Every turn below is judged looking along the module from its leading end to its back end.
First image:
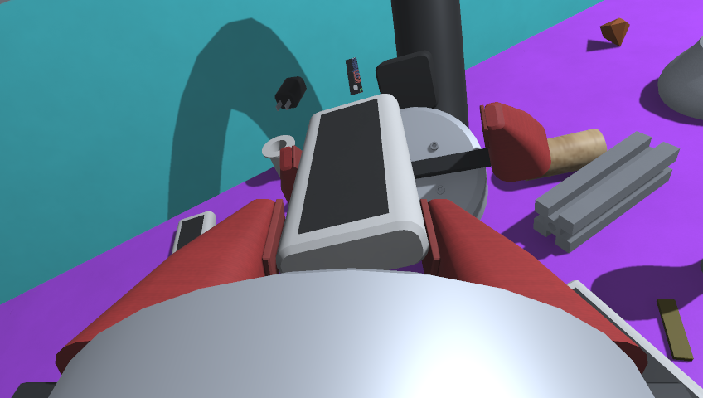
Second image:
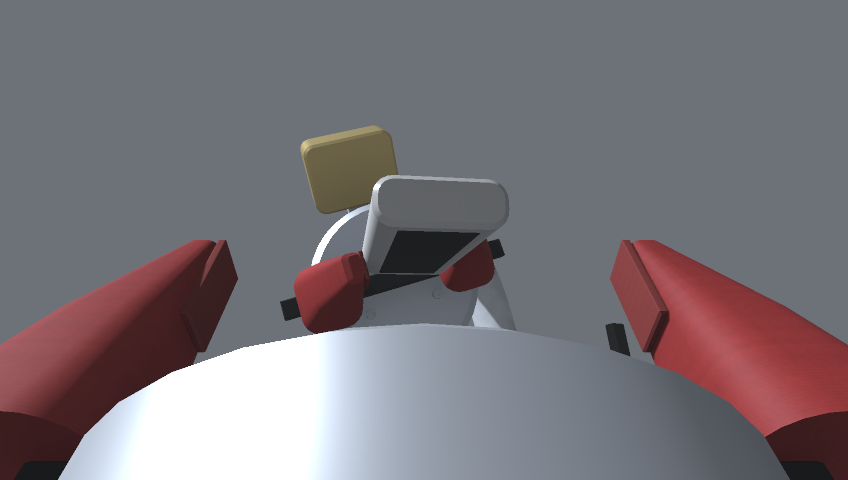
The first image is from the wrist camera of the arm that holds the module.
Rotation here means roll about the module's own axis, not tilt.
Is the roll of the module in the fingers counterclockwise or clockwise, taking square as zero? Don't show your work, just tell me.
Clockwise

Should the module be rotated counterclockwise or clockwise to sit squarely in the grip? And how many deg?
Counterclockwise, 17°
